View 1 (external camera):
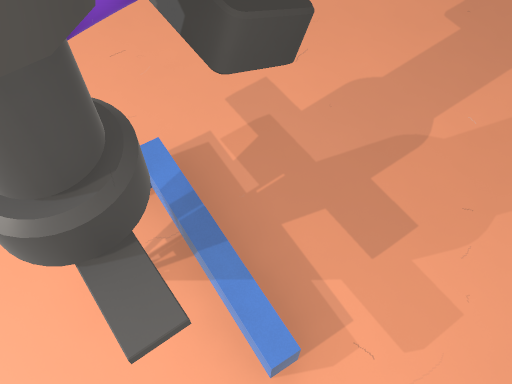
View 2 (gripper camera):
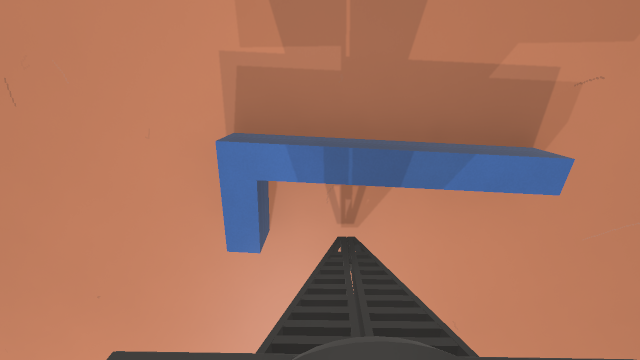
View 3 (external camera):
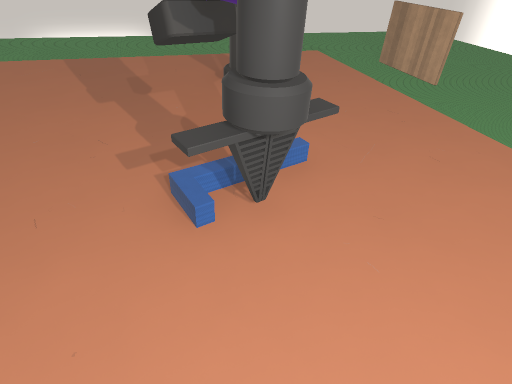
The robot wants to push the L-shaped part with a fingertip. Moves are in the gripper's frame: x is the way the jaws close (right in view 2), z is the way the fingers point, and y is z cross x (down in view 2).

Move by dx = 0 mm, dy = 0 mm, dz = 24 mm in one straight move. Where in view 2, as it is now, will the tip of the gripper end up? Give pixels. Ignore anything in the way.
(343, 218)

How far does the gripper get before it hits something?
About 6 mm
